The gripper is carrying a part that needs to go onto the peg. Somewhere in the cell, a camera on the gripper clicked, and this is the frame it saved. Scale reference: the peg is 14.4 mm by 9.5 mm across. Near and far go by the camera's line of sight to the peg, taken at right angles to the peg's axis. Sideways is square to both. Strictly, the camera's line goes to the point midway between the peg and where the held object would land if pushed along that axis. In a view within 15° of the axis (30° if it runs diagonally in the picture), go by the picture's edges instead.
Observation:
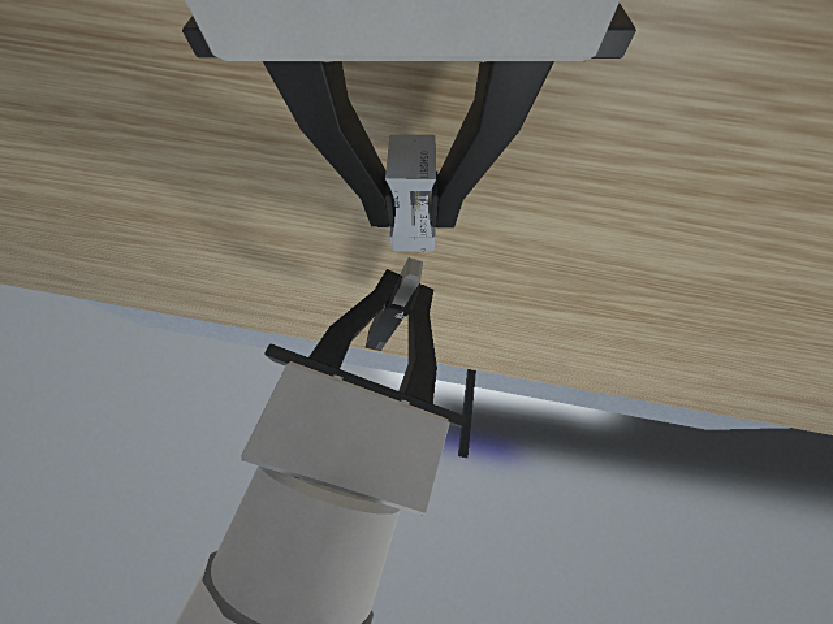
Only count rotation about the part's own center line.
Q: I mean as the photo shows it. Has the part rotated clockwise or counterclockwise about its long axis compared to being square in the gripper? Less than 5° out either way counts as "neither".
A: neither
